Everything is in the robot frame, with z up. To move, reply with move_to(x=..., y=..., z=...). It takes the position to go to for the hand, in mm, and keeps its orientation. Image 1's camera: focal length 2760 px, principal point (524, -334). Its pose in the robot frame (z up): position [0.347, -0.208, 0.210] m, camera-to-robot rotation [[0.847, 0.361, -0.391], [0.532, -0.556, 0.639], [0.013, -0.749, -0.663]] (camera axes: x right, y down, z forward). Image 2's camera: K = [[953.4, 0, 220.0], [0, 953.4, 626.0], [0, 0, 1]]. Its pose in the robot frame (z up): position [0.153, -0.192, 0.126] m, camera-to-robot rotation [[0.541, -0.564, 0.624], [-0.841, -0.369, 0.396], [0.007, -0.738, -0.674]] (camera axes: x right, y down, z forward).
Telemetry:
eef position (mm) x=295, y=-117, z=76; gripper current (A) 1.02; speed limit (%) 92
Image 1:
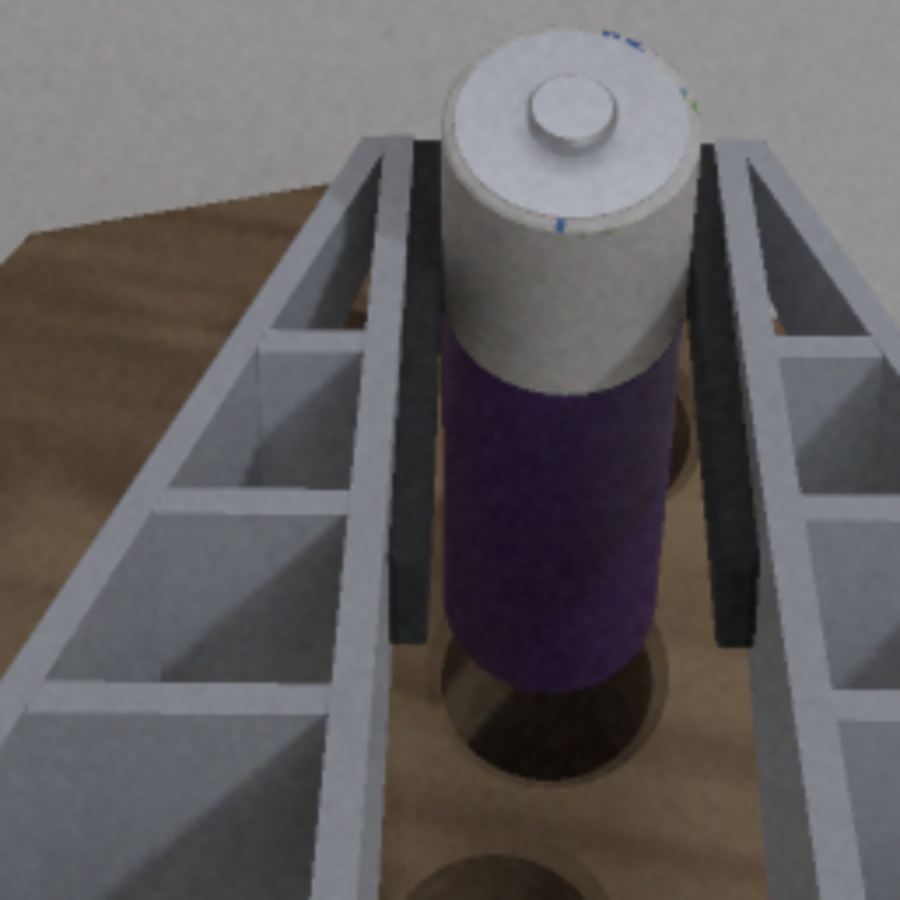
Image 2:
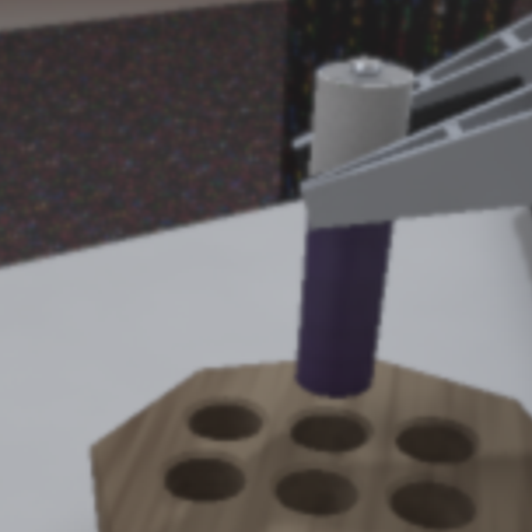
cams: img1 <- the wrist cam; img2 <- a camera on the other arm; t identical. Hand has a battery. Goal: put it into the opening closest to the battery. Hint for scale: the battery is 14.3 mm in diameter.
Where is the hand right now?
x=295, y=-117, z=76
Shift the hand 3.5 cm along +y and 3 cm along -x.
move_to(x=265, y=-82, z=76)
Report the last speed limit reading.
92%
